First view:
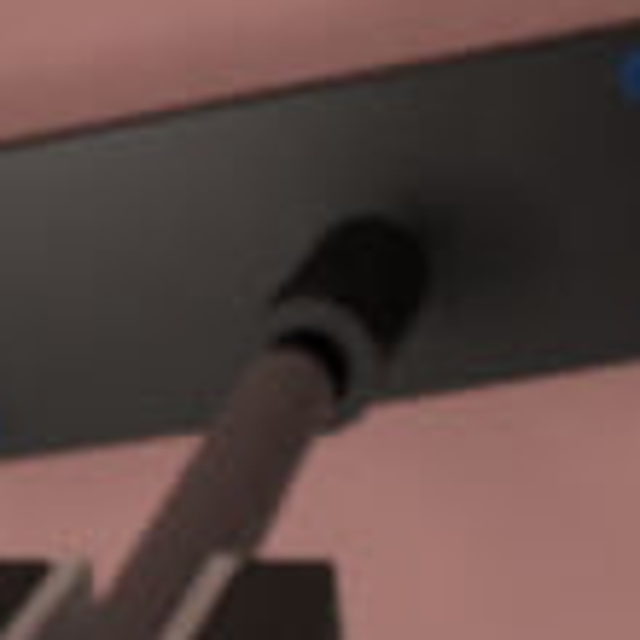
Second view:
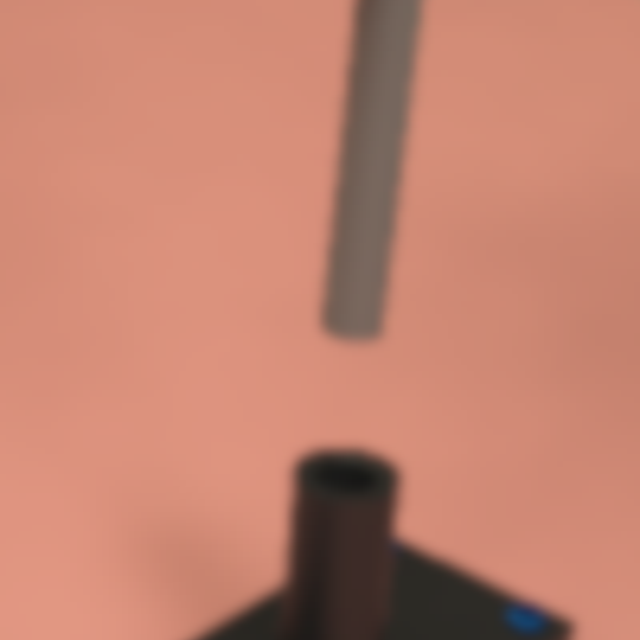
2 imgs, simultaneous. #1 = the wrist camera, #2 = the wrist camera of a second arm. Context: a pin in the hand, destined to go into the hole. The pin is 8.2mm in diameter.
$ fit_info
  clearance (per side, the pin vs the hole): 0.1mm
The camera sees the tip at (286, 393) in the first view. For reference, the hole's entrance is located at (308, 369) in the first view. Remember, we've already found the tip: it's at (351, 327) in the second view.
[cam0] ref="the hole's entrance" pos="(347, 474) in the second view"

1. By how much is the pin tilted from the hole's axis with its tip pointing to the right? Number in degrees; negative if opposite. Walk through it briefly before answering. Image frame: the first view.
Tip at (286, 393)
50 mm back along its center line: (149, 637)
If it were straight, that would be at (133, 628)
The difference has a component of 14.8 px to the right
At about 14.62 px/mm, that's 14.8 / 14.62 = 1.0 mm
Its back end leans asin(1.0 / 50) = 1° that way, so its tip points to the left
Answer: -1
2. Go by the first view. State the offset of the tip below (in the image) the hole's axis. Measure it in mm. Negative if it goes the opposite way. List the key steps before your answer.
Tip at (286, 393), hole at (308, 369)
Gap along the axis ≈ 19.1 mm
Pushed straight in, it lands at (326, 332)
Its miss has a component of 37.4 px toward the top of the picture
Scale that way ≈ 9.76 px/mm
Offset = 37.4 / 9.76 = 3.8 mm
Answer: -3.8
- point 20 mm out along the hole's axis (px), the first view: (265, 436)
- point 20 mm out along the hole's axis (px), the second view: (360, 337)
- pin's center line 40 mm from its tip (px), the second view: (386, 25)
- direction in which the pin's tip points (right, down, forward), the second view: [-0.08, 0.91, 0.41]
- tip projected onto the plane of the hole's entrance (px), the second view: (339, 457)
